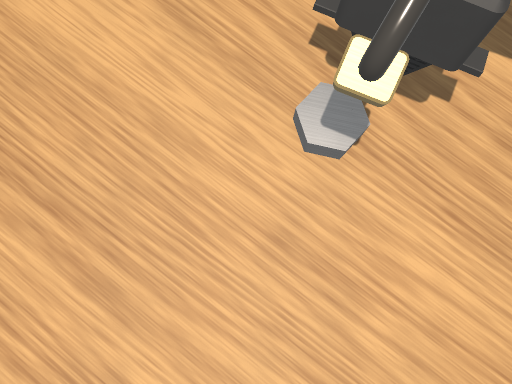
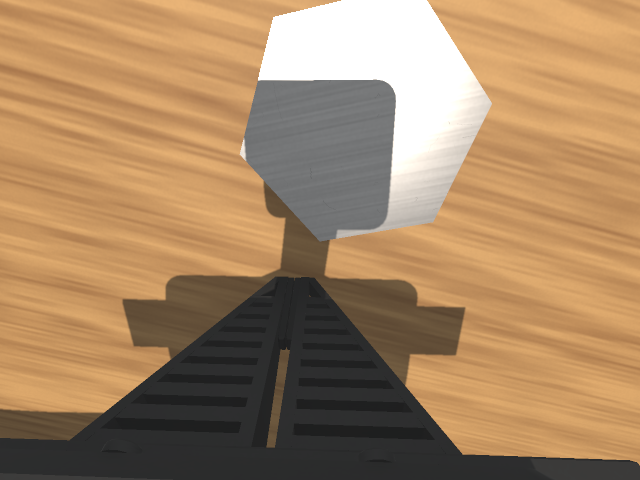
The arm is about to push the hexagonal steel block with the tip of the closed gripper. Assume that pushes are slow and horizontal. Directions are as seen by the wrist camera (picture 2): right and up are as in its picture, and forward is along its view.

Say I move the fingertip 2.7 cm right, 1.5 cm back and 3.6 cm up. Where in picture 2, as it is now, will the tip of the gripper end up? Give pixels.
(389, 156)

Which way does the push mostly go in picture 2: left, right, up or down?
up

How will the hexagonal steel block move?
It slides, and turns counterclockwise by about 15° (seen from above).
